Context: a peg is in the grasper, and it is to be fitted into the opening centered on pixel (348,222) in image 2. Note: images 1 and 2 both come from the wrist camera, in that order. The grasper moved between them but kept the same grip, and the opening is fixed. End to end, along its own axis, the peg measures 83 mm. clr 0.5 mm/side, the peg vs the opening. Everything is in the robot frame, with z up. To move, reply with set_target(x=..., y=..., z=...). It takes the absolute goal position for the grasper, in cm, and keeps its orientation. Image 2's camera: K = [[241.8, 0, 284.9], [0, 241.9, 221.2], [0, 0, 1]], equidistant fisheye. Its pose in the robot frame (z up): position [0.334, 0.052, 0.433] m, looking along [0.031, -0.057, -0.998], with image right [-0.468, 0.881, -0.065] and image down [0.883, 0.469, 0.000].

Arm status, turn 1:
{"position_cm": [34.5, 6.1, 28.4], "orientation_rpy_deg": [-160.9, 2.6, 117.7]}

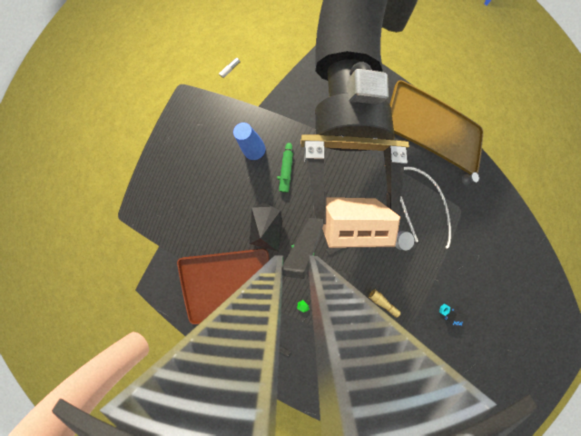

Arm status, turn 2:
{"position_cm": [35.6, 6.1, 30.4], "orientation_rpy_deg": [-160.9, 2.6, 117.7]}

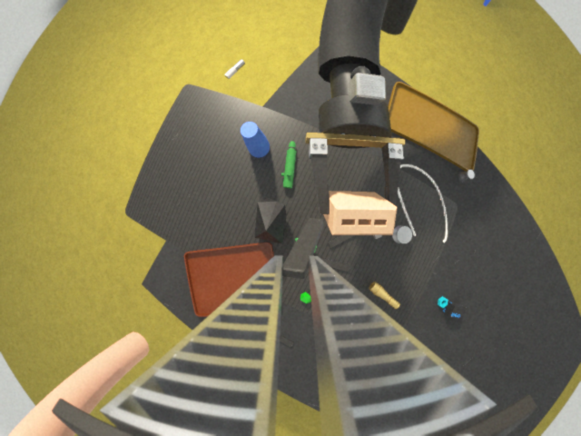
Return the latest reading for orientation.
[-160.9, 2.6, 117.7]

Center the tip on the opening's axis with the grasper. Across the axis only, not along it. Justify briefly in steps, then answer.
Now at [35.6, 6.1, 30.4]
Move by [-0.7, 3.3, -0.5]
x: 35.6 - 0.7 = 34.9
y: 6.1 + 3.3 = 9.4
z: 30.4 - 0.5 = 29.9
Answer: set_target(x=34.9, y=9.4, z=29.9)
